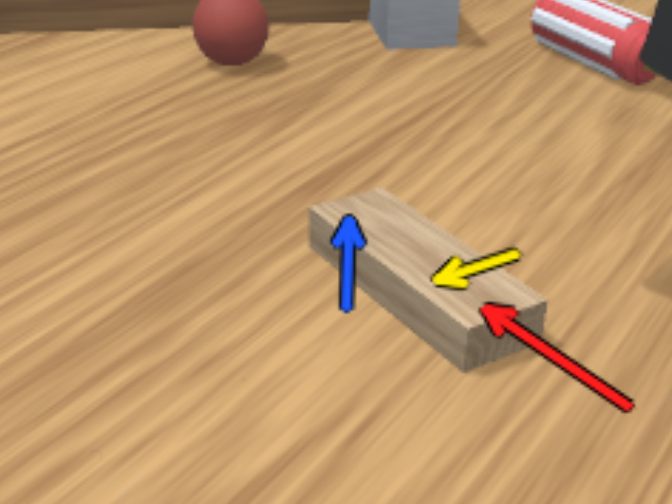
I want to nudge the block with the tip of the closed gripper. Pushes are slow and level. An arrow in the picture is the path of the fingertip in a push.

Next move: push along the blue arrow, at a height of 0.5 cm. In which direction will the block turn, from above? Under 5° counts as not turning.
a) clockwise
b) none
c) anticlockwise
a
